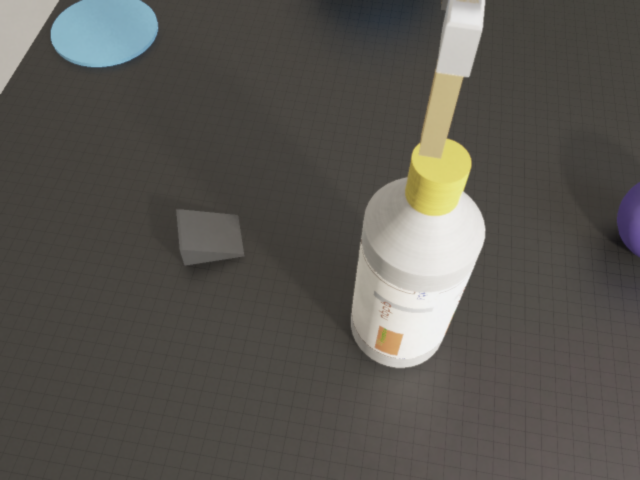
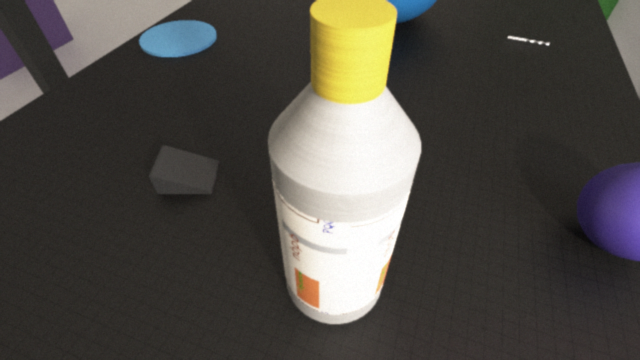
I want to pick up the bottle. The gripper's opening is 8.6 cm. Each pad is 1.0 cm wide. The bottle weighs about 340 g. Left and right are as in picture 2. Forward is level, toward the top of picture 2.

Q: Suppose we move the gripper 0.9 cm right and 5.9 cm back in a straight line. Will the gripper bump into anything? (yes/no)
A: no
